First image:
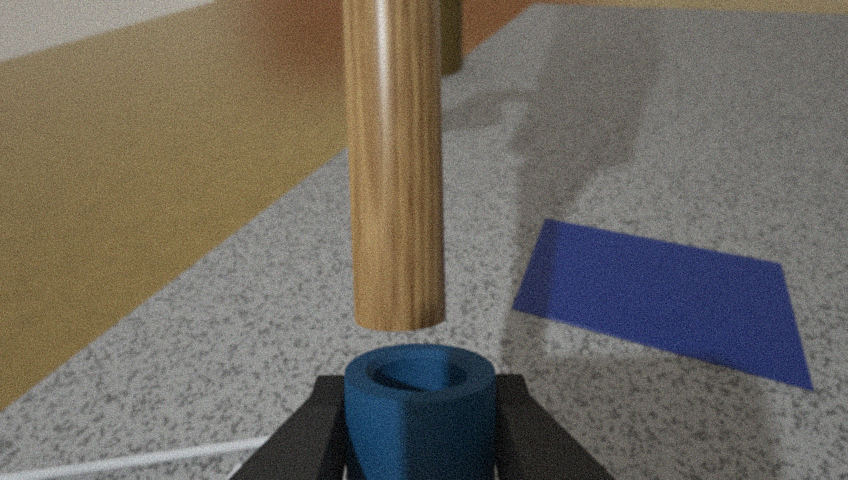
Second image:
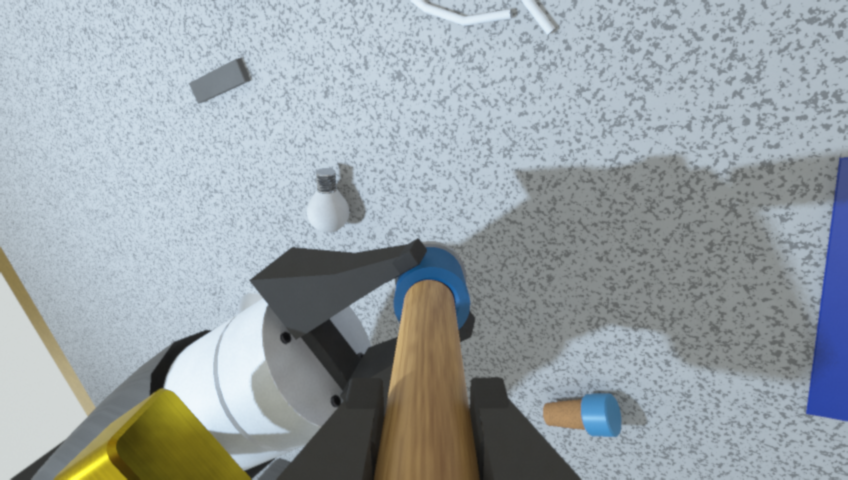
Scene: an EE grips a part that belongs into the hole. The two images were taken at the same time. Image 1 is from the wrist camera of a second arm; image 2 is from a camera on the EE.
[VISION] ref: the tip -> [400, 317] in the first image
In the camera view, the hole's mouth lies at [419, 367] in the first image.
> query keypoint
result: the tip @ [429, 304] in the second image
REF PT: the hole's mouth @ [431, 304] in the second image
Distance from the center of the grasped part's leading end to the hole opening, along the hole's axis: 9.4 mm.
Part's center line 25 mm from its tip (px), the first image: [396, 184]
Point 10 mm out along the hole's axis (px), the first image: [419, 315]
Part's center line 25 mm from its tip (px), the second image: [428, 335]
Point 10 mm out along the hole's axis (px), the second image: [432, 314]
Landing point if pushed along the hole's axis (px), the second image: [428, 294]
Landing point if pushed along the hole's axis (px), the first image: [400, 365]

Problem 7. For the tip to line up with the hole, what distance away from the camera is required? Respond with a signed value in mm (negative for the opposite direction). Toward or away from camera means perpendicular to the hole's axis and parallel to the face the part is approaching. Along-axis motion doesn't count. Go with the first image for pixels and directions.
-1

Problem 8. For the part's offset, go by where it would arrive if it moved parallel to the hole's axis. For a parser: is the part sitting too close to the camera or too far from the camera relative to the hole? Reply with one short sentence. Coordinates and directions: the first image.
It is too far from the camera.

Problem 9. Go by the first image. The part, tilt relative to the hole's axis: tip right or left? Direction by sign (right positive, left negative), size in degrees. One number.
1

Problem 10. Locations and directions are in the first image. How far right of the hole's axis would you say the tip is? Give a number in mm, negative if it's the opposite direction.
-4
